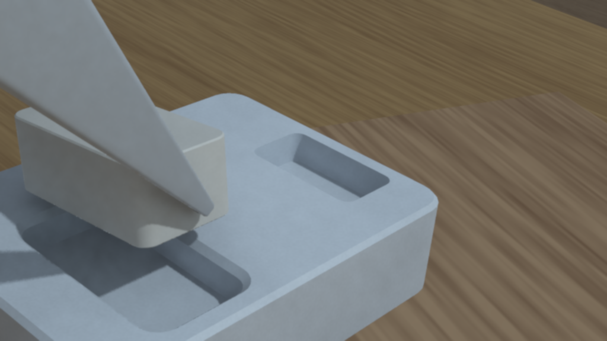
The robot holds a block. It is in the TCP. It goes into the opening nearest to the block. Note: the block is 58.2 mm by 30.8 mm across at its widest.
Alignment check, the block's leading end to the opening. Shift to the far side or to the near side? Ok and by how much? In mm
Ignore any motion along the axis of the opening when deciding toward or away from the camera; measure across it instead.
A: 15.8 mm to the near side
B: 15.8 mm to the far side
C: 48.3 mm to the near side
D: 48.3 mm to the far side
A

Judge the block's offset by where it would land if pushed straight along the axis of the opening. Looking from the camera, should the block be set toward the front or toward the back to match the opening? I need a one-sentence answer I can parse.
It should be set toward the front.

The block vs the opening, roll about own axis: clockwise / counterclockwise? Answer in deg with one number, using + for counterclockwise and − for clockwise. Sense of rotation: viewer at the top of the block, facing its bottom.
-1

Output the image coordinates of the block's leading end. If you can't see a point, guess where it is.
(124,199)

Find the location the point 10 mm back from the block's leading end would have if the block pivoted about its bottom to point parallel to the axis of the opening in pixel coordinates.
(124,168)

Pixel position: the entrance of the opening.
(130,253)

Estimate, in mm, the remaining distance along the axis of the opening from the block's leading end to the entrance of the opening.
7.3 mm

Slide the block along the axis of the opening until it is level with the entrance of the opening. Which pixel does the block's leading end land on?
(124,221)

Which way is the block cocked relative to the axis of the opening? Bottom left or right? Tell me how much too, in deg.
5° right

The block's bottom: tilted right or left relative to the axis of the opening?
right

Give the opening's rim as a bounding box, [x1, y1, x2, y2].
[13, 188, 252, 333]

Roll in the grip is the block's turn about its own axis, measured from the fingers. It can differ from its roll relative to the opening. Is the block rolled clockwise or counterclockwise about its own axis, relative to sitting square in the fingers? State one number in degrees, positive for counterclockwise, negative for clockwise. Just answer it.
-1

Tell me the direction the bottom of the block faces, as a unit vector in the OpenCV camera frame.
[0.02, 0.91, 0.40]

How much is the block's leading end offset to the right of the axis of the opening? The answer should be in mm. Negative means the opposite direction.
-1.6

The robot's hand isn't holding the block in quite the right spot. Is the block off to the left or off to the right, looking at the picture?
It's off to the left.

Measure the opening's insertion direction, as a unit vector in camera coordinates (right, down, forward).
[-0.09, 0.87, 0.49]

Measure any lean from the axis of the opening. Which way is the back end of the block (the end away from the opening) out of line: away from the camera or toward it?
Away from the camera

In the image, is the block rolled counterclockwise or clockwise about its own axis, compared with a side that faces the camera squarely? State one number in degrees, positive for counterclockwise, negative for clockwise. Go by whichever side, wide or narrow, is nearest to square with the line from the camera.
+34
